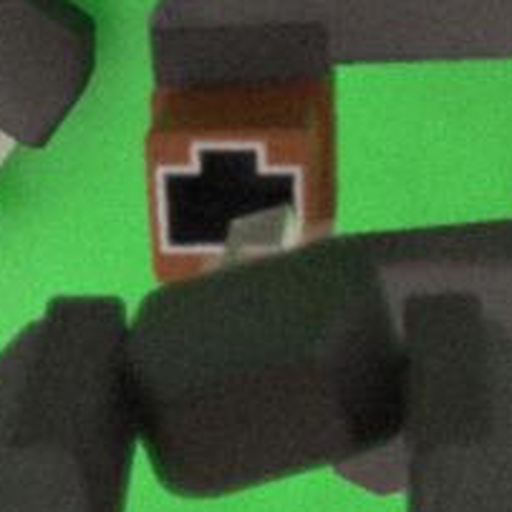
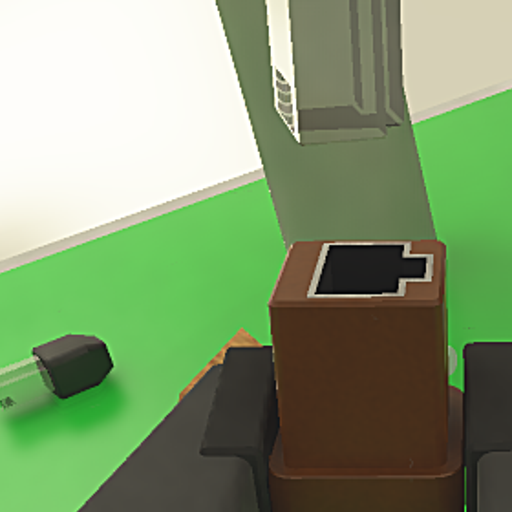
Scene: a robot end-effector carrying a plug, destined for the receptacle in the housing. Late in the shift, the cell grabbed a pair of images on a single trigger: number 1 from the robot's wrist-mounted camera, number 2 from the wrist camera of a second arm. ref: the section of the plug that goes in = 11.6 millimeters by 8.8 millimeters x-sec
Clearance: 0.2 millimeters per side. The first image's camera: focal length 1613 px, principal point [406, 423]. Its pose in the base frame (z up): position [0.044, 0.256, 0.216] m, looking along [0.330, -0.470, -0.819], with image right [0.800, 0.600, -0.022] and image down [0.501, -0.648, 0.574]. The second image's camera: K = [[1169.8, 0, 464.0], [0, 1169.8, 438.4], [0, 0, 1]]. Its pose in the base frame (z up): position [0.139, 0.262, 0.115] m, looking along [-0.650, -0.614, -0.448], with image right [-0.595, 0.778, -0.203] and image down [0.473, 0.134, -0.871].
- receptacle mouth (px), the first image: [230, 209]
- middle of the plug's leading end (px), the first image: [282, 272]
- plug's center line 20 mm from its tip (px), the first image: [267, 360]
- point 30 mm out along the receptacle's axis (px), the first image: [197, 323]
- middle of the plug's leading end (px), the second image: [328, 124]
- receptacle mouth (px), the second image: [361, 268]
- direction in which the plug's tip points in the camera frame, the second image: [0.01, 0.87, 0.49]
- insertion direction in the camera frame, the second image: [0.01, 0.87, 0.49]
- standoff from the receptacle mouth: 14 mm
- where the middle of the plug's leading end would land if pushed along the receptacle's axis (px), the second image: [340, 292]
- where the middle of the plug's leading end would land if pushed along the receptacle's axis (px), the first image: [290, 223]
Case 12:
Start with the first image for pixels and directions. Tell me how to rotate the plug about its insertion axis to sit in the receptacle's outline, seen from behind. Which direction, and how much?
Clockwise, 16.8 degrees
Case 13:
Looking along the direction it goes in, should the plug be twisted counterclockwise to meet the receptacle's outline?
No.
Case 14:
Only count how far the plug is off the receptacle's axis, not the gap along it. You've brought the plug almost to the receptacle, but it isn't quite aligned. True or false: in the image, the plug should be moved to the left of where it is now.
True
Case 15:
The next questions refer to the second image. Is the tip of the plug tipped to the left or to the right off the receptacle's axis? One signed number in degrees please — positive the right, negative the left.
0.0
